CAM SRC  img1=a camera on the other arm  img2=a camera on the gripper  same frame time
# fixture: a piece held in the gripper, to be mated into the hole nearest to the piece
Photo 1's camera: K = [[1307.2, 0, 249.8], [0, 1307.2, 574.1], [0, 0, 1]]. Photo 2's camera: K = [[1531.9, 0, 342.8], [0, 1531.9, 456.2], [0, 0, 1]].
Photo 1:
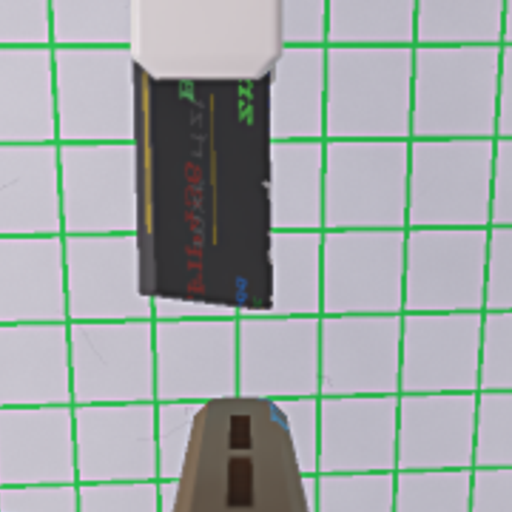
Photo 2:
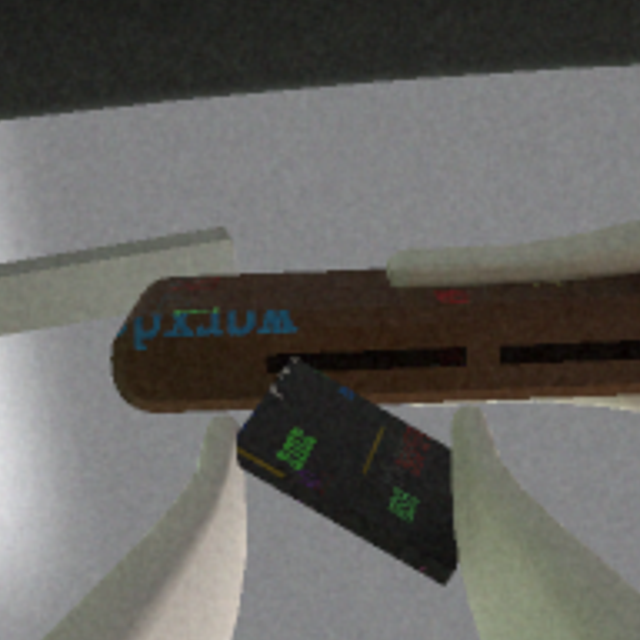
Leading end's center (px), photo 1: [210, 303]
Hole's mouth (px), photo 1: [240, 431]
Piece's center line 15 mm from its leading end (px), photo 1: [207, 163]
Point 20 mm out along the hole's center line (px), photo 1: [239, 251]
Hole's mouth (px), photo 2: [366, 360]
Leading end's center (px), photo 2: [381, 417]
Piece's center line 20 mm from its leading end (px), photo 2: [356, 473]
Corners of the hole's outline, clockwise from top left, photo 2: [265, 354], [466, 346], [466, 366], [266, 374]
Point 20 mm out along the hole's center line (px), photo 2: [370, 402]
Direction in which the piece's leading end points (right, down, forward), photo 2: [0.15, -0.30, 0.94]
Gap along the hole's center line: 14 mm
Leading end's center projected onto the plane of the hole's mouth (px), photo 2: [377, 386]
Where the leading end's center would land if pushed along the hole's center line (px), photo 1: [211, 433]

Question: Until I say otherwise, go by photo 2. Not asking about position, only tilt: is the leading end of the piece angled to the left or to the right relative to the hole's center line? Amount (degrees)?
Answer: 9 degrees right

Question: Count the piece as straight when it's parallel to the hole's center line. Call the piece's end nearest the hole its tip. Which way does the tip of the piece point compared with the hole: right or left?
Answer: Right

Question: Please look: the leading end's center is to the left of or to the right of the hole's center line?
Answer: Right

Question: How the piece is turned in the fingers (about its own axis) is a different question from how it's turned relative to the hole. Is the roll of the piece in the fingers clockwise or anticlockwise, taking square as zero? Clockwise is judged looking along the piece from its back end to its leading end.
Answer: Clockwise

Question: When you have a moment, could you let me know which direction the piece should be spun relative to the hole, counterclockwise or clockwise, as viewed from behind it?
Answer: Counterclockwise

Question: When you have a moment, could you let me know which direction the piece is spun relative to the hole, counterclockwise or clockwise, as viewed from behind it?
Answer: Clockwise

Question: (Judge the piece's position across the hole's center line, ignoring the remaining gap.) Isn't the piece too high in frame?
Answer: No

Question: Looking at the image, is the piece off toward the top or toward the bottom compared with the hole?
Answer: It's off toward the bottom of the image.
